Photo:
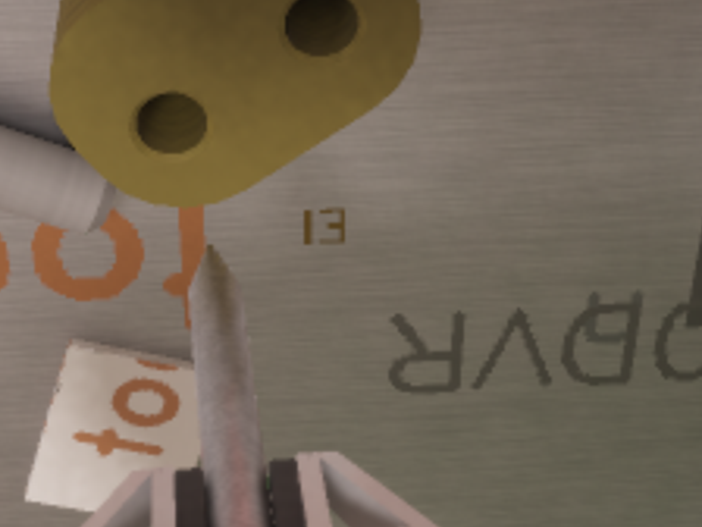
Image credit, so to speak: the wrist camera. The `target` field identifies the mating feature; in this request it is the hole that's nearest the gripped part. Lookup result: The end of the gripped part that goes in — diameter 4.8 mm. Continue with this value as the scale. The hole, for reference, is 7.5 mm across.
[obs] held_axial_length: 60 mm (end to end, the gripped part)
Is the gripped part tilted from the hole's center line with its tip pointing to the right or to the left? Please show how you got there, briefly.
Tip at (210,247)
30 mm back along its center line: (234,472)
If it were straight, that would be at (220,479)
The difference has a component of 13.5 px to the right
At about 13.27 px/mm, that's 13.5 / 13.27 = 1.0 mm
Its rear end leans asin(1.0 / 30) = 2° that way, so its tip points to the left
=> Left
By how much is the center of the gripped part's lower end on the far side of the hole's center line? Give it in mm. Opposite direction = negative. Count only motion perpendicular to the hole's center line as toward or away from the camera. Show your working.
Tip at (210,247), hole at (171,127)
Gap along the axis ≈ 18.7 mm
Pushed straight in, it lands at (205,143)
Its miss has a component of 17.0 px further from the camera
Scale that way ≈ 8.21 px/mm
Offset = 17.0 / 8.21 = 2.1 mm
=> 2.1
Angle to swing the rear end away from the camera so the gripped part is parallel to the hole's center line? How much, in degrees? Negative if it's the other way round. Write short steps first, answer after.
Tip at (210,247)
30 mm back along its center line: (234,472)
If it were straight, that would be at (220,479)
The difference has a component of 6.4 px nearer to the camera
At about 9.69 px/mm, that's 6.4 / 9.69 = 0.7 mm
Its rear end leans asin(0.7 / 30) = 1° that way, so its tip points further from the camera
=> 1
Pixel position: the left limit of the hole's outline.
(135,128)
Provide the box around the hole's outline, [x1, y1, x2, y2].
[135, 96, 207, 157]
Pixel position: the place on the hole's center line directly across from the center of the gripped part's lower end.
(172,230)
